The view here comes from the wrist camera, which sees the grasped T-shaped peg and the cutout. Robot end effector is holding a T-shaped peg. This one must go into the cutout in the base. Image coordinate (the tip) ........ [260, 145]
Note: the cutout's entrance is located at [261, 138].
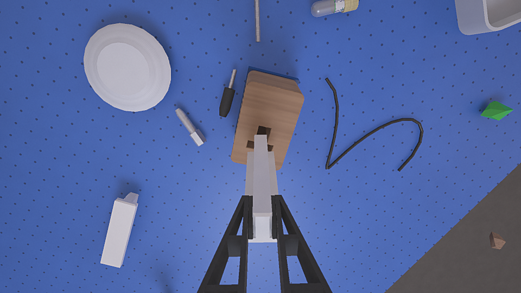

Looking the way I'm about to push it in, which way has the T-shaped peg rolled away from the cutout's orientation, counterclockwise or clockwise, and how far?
Counterclockwise, 14°.
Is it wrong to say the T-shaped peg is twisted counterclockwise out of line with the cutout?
No
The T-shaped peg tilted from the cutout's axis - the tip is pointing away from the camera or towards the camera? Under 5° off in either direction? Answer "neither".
neither
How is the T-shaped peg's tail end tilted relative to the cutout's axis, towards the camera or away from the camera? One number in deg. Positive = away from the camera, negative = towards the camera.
2
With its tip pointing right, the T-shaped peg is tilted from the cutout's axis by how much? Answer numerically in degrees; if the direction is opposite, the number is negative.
0
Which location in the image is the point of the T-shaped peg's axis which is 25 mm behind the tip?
[261, 164]
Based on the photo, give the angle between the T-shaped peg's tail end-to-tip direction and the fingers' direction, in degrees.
0
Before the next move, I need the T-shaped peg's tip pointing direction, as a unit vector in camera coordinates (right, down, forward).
[-0.01, -0.50, 0.86]
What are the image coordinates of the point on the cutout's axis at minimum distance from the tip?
[262, 145]
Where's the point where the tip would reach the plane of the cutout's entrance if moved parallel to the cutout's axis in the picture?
[260, 139]
